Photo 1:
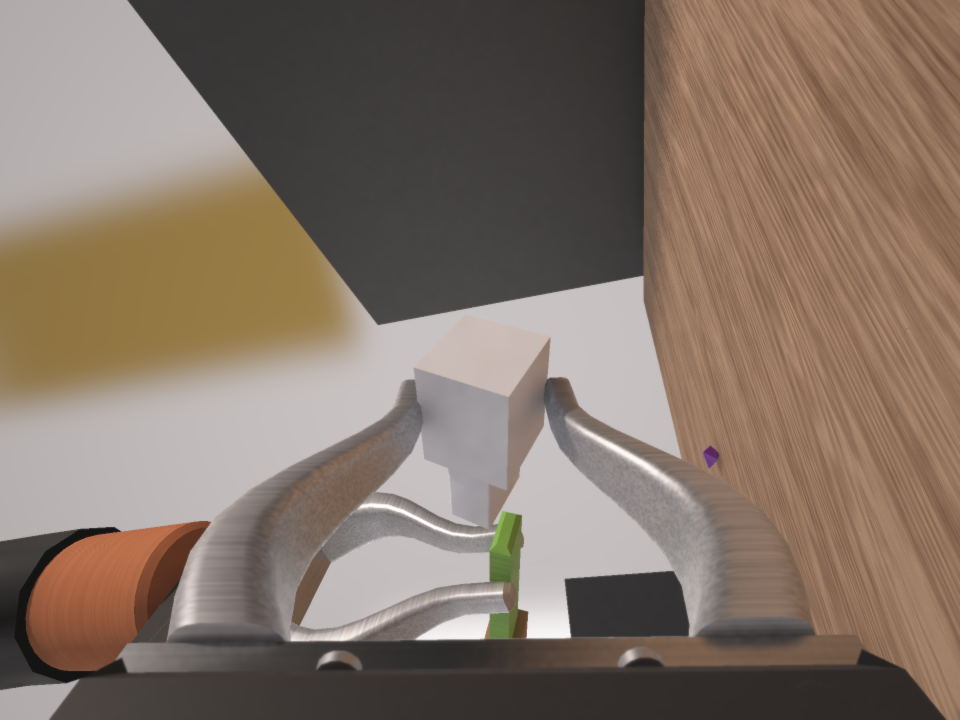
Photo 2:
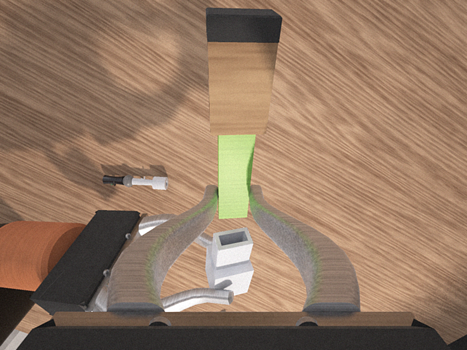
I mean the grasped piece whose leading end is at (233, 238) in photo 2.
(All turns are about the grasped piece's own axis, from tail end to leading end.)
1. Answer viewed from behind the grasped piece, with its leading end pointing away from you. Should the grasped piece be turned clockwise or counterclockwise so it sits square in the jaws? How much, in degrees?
27 deg counterclockwise
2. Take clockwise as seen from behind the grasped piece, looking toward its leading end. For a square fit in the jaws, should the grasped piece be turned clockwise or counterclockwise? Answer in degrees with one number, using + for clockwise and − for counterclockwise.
-27
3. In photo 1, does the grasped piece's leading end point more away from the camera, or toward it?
away
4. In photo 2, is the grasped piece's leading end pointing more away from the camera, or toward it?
toward
